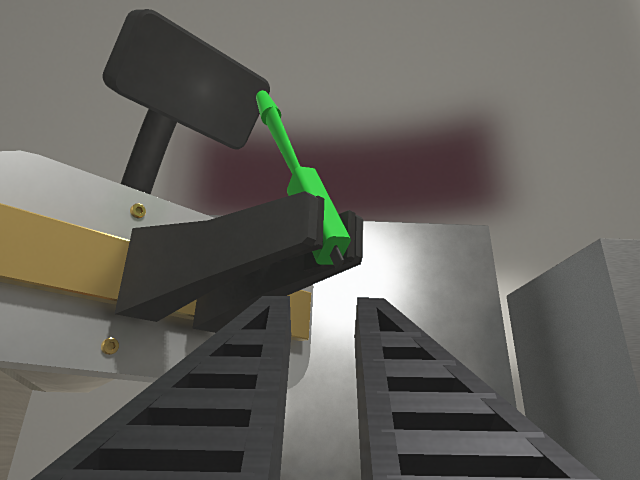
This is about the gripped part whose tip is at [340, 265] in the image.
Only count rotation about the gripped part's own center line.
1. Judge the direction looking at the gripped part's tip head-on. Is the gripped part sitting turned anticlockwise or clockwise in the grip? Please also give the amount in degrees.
19° anticlockwise
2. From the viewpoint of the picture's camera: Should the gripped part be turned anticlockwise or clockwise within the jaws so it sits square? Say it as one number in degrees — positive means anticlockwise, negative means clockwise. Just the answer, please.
-19
